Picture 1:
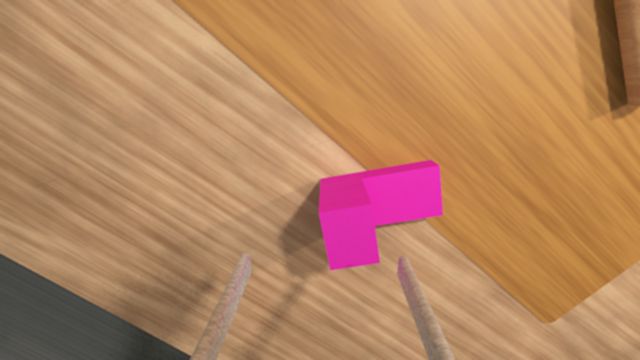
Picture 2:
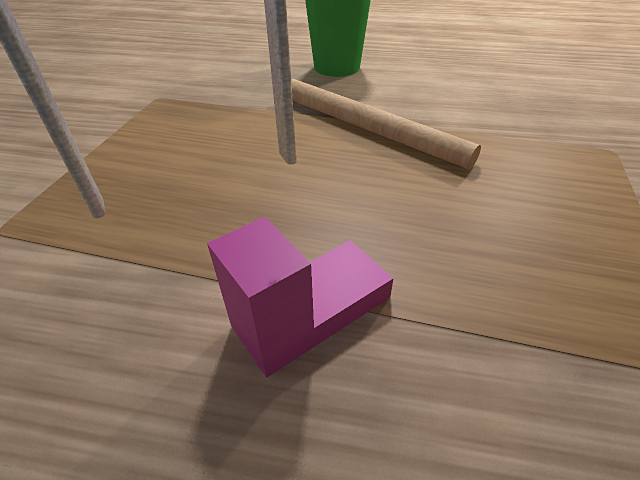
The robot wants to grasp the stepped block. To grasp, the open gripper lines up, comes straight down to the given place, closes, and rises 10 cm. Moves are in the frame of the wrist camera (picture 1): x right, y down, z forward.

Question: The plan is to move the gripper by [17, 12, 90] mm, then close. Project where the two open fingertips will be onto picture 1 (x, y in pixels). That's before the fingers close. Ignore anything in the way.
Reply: [299, 247] and [389, 249]

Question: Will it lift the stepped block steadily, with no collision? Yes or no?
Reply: No

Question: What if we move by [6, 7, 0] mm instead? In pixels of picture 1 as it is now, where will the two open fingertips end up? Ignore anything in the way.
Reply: [264, 279] and [411, 281]

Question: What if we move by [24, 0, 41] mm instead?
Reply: [305, 245] and [419, 246]

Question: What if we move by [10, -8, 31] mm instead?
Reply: [281, 235] and [401, 236]

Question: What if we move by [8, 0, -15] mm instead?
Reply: [260, 274] and [425, 277]

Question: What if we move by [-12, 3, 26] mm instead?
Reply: [239, 256] and [363, 258]

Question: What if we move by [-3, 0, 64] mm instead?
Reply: [268, 237] and [368, 239]

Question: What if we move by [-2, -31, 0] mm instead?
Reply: [246, 197] and [393, 199]
